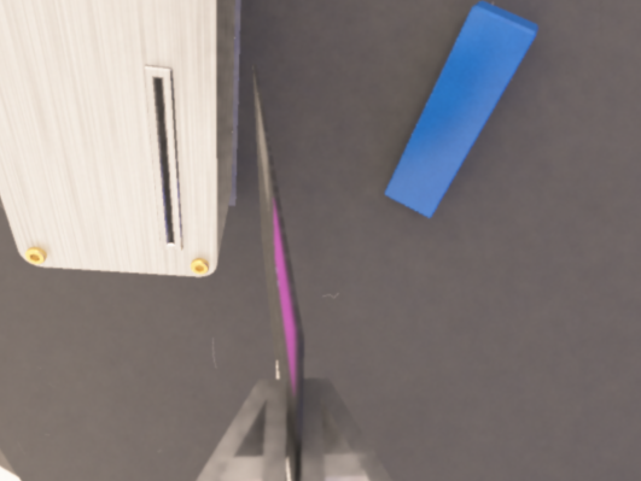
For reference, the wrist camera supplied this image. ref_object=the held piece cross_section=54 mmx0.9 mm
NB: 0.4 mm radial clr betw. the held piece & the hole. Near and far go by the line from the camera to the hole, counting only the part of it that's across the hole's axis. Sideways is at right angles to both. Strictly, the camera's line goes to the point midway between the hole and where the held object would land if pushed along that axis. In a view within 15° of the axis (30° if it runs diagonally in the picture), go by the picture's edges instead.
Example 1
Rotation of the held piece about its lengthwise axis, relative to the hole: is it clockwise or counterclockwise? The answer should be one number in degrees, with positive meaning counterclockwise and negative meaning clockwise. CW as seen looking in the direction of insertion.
5
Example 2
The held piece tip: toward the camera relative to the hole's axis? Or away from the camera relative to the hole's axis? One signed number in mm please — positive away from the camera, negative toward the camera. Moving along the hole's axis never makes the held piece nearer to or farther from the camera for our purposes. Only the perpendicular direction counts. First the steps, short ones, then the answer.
Leading end at [259, 160], hole at [165, 171]
Gap along the axis ≈ 3.7 mm
Pushed straight in, it lands at [260, 154]
Its miss has a component of 44.1 px toward the camera
Scale that way ≈ 2.99 px/mm
Offset = 44.1 / 2.99 = 14.7 mm
Answer: -14.7
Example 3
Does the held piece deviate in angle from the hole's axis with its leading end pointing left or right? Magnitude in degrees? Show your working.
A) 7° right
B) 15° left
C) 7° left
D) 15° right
Leading end at [259, 160]
50 mm back along its center line: [275, 285]
If it were straight, that would be at [243, 284]
The difference has a component of 30.1 px right
At about 5.04 px/mm, that's 30.1 / 5.04 = 6.0 mm
Its back end leans asin(6.0 / 50) = 7° that way, so its leading end points left
Answer: C
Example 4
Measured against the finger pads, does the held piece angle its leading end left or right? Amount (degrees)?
Left, 7°
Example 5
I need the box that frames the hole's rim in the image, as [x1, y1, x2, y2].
[154, 80, 173, 243]
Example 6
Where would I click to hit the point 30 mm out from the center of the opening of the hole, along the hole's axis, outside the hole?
[137, 235]
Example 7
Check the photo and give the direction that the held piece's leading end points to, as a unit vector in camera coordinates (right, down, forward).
[-0.17, -0.61, 0.77]
